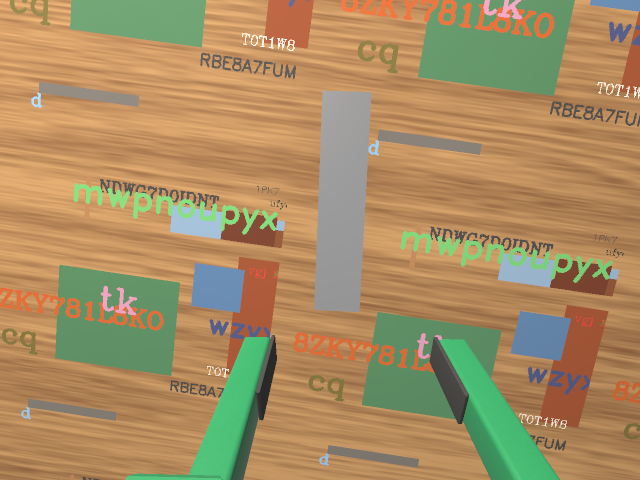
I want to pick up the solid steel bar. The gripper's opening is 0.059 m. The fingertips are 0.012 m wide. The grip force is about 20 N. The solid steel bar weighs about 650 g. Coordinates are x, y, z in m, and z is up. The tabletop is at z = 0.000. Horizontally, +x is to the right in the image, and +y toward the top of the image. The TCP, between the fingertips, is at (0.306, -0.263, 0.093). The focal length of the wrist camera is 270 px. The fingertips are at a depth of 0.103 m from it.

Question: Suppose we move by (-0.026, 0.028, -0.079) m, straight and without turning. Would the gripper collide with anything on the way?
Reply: Yes.
